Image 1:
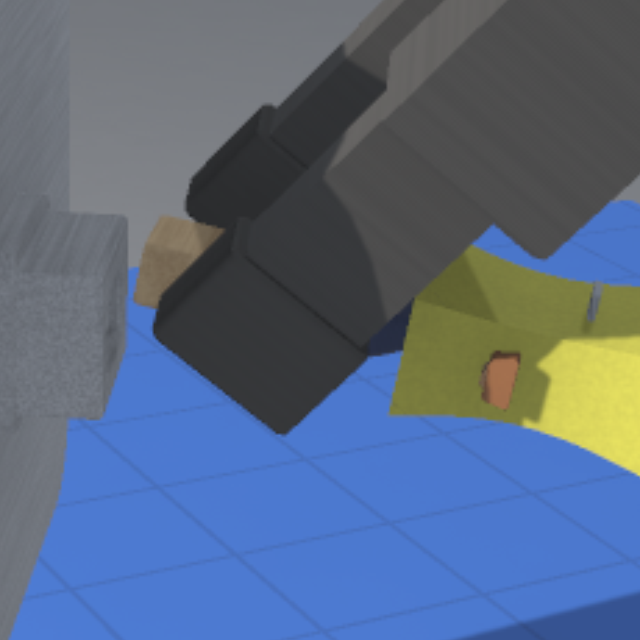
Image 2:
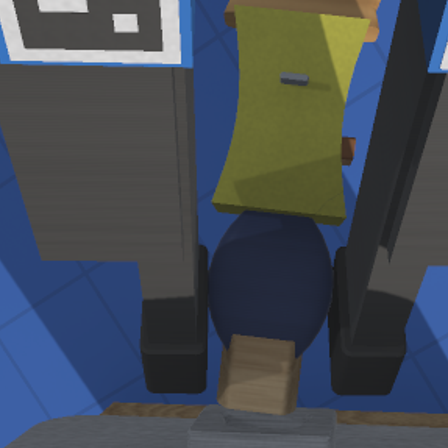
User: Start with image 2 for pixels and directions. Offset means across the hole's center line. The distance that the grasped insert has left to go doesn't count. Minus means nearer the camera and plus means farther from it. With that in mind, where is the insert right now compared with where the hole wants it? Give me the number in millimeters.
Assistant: -7 mm

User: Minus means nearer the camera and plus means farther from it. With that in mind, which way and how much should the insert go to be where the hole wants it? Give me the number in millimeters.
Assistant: +7 mm

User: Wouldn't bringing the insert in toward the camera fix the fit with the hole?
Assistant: No

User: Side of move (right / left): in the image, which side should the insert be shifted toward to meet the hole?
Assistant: Right

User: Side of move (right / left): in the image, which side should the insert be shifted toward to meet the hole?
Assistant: Right

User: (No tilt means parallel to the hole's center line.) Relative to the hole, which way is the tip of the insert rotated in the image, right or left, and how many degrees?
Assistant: Left, 7 degrees

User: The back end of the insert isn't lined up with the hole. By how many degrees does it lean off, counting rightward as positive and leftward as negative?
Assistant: +7°

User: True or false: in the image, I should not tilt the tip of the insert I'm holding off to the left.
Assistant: True

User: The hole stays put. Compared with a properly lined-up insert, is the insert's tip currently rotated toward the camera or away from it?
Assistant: The tip is rotated 8° toward the camera.

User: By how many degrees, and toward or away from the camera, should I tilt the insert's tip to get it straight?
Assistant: 8 degrees, away from the camera.
